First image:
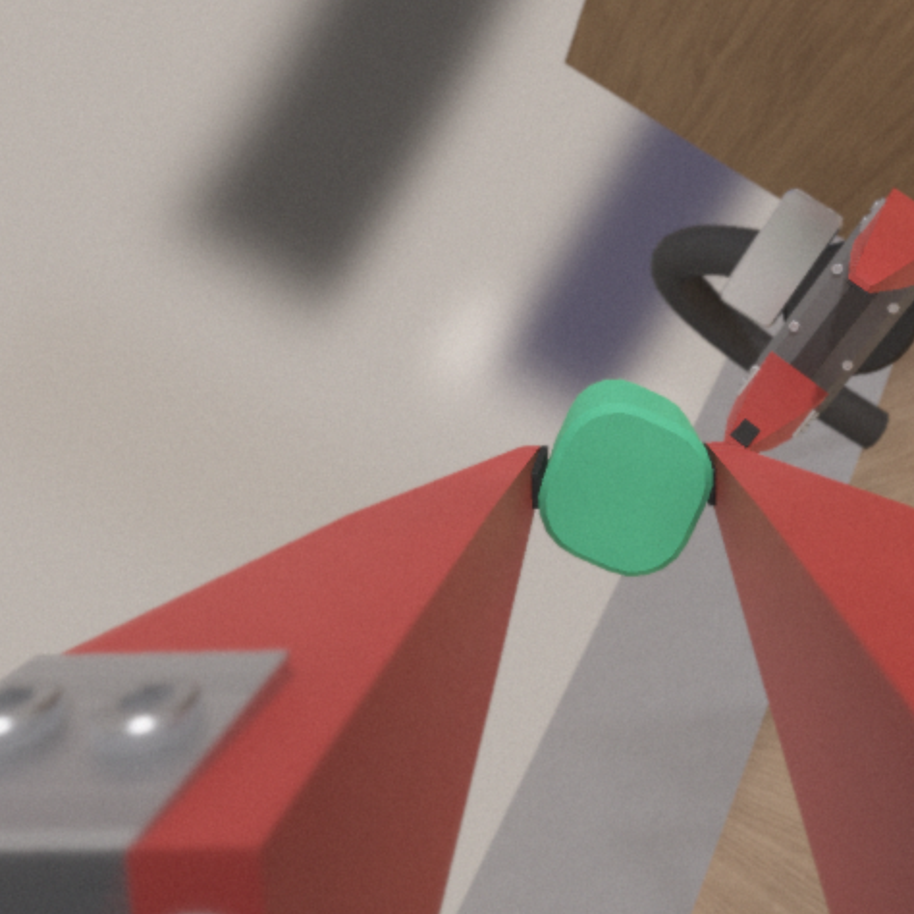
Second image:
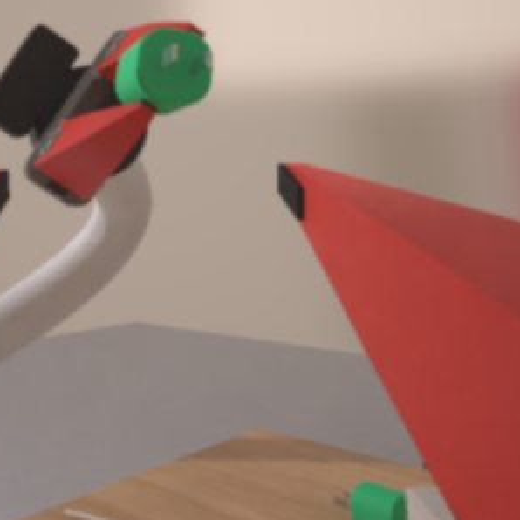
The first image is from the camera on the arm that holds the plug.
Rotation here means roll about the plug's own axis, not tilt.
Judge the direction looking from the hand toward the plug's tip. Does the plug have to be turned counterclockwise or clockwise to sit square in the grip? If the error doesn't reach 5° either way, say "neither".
Counterclockwise
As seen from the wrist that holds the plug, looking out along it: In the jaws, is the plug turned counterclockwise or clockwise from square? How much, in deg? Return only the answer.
Clockwise, 26°
